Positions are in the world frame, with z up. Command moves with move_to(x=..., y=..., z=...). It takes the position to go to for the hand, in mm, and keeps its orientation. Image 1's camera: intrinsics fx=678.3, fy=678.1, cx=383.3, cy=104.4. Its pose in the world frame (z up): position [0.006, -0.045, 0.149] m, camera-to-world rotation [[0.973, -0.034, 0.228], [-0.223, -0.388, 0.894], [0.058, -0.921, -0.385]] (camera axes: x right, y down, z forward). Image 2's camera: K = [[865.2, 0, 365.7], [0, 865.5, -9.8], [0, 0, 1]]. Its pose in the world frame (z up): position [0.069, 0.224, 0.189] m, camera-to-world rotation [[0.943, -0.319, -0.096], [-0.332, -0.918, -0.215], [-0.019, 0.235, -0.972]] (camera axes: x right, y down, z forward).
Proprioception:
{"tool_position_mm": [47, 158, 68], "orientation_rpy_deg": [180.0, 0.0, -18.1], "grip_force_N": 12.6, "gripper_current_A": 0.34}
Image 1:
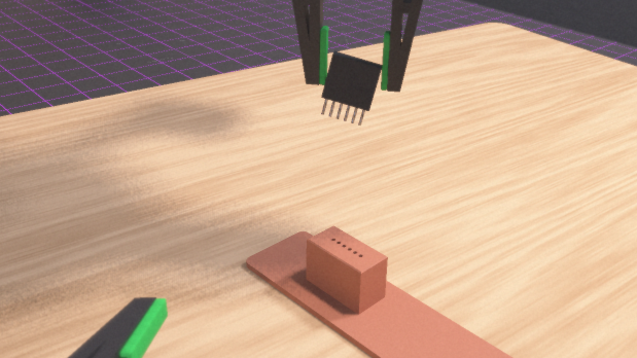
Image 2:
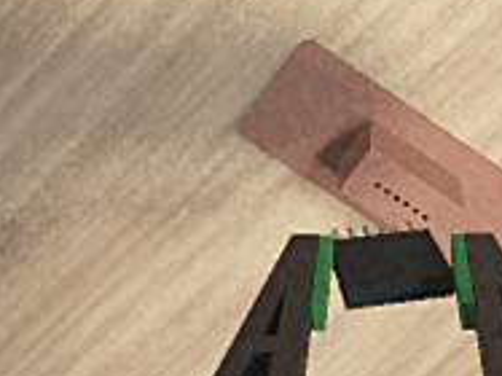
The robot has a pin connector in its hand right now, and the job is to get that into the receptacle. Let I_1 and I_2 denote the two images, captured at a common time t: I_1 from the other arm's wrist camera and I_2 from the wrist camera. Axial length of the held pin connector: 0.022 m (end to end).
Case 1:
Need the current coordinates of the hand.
[47, 158, 68]

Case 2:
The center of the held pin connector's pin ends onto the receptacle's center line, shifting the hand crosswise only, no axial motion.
move_to(x=47, y=142, z=68)
